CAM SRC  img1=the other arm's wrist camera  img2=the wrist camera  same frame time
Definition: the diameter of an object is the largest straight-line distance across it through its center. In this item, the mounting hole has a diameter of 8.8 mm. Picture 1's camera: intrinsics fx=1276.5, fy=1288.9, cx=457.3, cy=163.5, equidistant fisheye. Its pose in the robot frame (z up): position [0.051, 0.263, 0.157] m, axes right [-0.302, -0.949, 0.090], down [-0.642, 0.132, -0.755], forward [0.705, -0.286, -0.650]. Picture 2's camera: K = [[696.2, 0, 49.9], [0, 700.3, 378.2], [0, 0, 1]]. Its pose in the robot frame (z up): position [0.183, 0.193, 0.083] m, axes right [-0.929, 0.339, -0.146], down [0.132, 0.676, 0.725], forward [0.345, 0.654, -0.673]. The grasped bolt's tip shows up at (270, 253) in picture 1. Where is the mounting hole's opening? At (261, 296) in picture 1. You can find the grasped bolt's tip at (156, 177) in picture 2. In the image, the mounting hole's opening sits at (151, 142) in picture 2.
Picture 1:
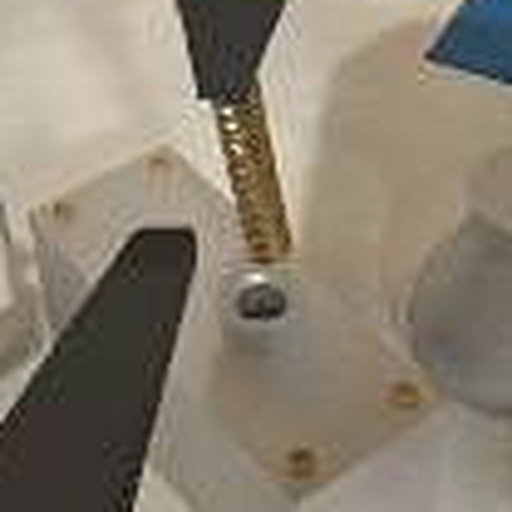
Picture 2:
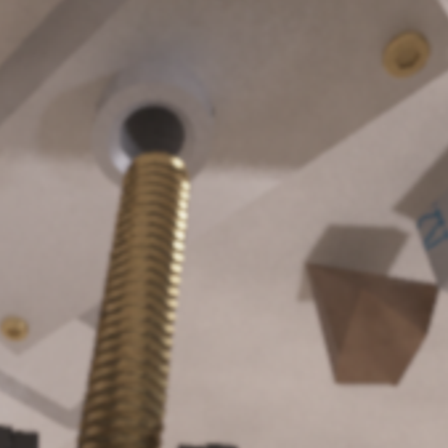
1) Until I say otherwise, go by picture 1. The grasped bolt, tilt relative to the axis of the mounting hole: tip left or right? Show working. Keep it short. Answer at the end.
Tip at (270, 253)
20 mm back along its center line: (248, 156)
If it were straight, that would be at (269, 159)
The difference has a component of 20.3 px left
At about 6.48 px/mm, that's 20.3 / 6.48 = 3.1 mm
Its tail end leans asin(3.1 / 20) = 9° that way, so its tip points right
Answer: right

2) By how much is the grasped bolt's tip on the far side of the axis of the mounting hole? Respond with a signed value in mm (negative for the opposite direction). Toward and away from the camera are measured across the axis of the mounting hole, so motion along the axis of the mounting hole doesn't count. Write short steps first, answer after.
Picture 1: tip at (270, 253), mounting hole at (261, 296)
Picture 2: tip at (156, 177), mounting hole at (151, 142)
Let g be the gap along the axis, d the offset away from picture 1's camera, and s the offset to the right in picture 1
s ≈ 1.6 mm
In picture 1 it looks 7.0 mm out along the axis: 0.68 g + 0.73 d = 7.0
In picture 2 it looks 1.0 mm across the axis (right is positive): -0.99 d - 0.15 s = 1.0
Solving: g = 11.6 mm, d = -1.3 mm
Answer: -1.3

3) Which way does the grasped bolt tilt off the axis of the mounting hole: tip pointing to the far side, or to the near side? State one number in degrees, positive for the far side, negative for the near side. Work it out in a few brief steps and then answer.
Tip at (270, 253)
20 mm back along its center line: (248, 156)
If it were straight, that would be at (269, 159)
The difference has a component of 5.2 px to the far side
At about 4.29 px/mm, that's 5.2 / 4.29 = 1.2 mm
Its tail end leans asin(1.2 / 20) = 3° that way, so its tip points to the near side
Answer: -3
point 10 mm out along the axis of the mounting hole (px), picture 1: (260, 254)
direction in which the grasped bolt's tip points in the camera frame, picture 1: [0.07, 0.78, 0.62]
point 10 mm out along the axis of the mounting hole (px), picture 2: (147, 183)
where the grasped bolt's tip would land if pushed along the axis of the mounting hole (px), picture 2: (160, 129)
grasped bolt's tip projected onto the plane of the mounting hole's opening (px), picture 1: (271, 302)
